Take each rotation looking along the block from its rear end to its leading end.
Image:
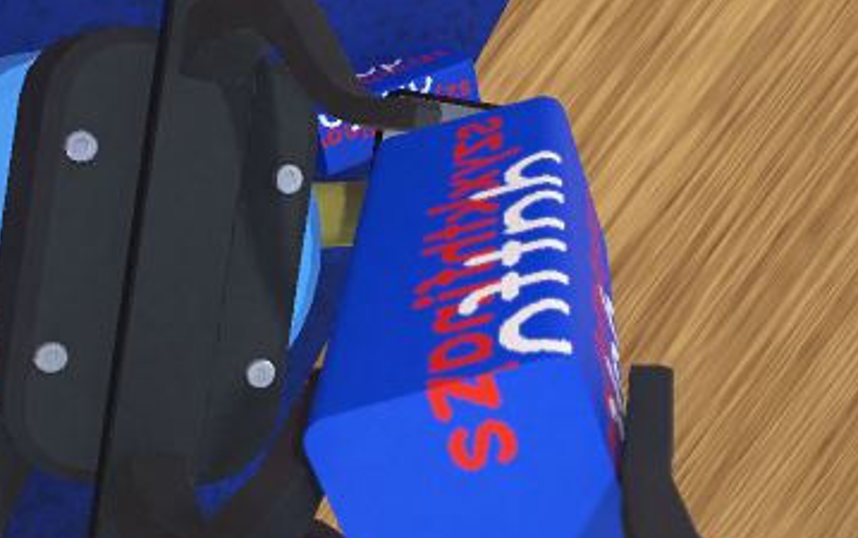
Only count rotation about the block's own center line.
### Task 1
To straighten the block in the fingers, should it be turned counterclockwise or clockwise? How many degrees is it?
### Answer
14 degrees clockwise
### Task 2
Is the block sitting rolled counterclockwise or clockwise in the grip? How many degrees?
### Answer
14 degrees counterclockwise
